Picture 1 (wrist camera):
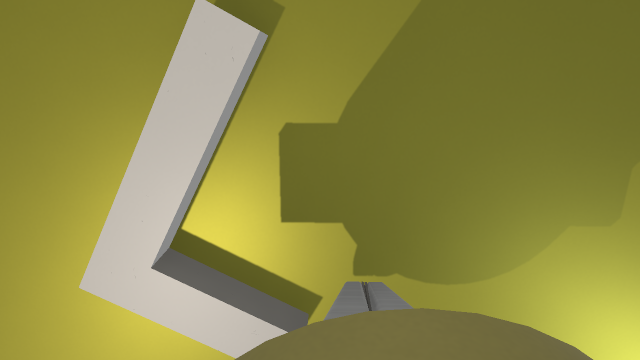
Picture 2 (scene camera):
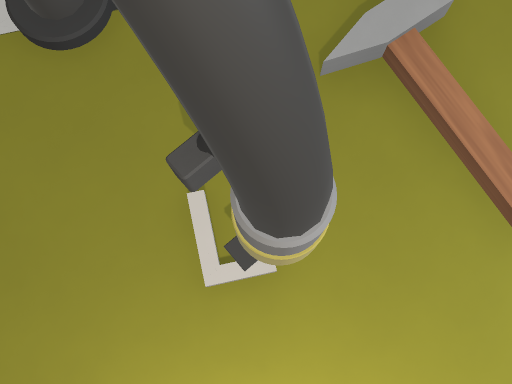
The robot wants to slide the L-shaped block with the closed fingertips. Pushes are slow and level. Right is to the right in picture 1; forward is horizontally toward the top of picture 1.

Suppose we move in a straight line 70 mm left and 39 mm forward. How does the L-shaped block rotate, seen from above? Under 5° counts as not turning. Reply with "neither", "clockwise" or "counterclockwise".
counterclockwise

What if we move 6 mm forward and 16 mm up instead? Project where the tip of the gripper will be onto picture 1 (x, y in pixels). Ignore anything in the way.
(370, 304)
